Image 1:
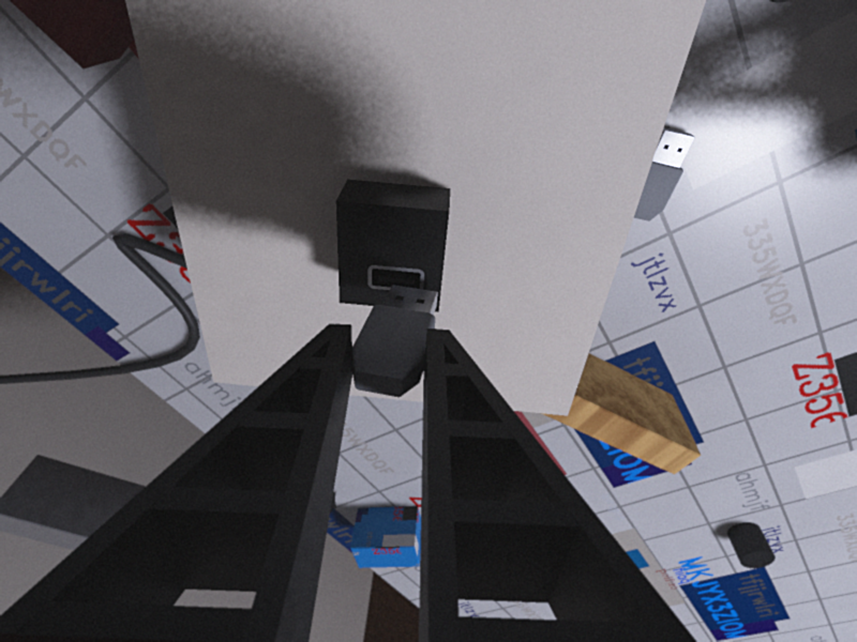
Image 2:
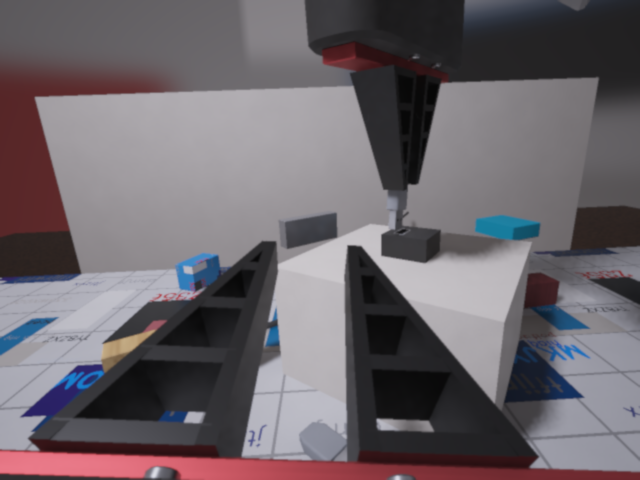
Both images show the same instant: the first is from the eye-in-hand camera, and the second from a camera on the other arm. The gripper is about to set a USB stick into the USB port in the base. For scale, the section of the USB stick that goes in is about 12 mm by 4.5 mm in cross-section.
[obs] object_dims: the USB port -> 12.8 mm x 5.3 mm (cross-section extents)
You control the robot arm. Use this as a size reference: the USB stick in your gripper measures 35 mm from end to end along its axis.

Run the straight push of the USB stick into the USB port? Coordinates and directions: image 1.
Not yet. Tilt the USB stick's rear end 7.8° right, pivoting on its tip. Move the USB stick 5.5 mm left and 2.0 mm closer to the camera. Then push it straight in.
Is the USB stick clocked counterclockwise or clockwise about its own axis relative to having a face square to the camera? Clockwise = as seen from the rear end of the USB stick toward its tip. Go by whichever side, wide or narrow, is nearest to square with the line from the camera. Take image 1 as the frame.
counterclockwise
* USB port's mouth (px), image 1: (395, 279)
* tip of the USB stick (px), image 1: (414, 295)
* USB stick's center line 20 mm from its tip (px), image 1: (395, 341)
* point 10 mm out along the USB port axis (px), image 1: (391, 300)
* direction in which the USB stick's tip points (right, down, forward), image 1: [0.20, -0.56, 0.80]
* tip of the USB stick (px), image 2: (395, 228)
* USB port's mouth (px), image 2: (402, 231)
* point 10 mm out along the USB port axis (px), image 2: (402, 216)
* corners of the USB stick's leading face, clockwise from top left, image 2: (388, 229), (395, 227), (402, 228), (394, 229)
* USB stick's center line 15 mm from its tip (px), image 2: (396, 204)
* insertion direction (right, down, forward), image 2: [0.04, 0.96, 0.27]
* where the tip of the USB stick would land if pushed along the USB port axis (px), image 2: (395, 232)
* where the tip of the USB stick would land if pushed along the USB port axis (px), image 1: (415, 289)
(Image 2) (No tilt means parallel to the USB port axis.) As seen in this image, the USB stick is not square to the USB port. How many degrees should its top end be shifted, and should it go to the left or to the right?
2.9 degrees, to the left
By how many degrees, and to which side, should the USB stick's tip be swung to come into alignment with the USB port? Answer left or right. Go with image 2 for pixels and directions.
2.9 degrees, right
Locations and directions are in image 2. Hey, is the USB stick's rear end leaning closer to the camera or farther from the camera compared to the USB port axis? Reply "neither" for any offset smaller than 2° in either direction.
farther
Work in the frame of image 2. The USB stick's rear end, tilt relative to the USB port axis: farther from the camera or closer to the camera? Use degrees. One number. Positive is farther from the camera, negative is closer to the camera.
7.3
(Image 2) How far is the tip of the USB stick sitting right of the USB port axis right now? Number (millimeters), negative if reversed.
-4.4
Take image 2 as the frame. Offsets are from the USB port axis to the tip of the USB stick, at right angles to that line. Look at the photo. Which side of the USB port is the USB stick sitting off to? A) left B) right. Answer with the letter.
A
